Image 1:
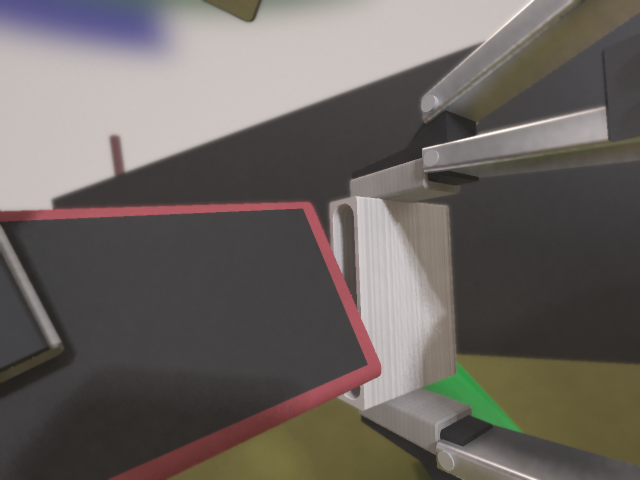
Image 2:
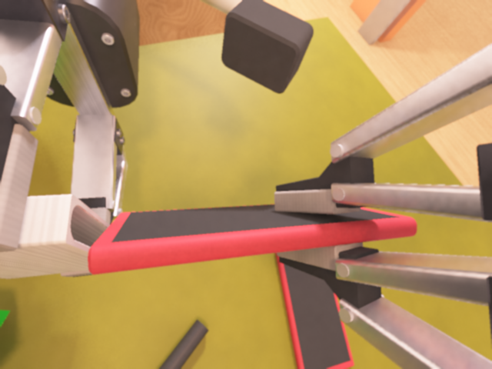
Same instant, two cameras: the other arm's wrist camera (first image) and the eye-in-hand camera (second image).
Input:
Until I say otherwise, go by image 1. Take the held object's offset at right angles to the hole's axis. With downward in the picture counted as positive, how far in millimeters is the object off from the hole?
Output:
-5.7 mm

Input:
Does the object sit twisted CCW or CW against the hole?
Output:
It sits twisted 27° CCW.

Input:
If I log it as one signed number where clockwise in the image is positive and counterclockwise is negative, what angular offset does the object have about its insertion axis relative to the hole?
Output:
-27°

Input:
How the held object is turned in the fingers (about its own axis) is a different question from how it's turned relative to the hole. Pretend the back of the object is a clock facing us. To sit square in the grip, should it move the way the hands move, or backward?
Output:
It should move the way the hands move, 7°.

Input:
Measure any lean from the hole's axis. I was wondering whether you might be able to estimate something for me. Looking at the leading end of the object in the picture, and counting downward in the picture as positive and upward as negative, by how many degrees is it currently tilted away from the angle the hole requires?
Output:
-6°

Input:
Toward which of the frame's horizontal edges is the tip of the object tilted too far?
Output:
Toward the top edge
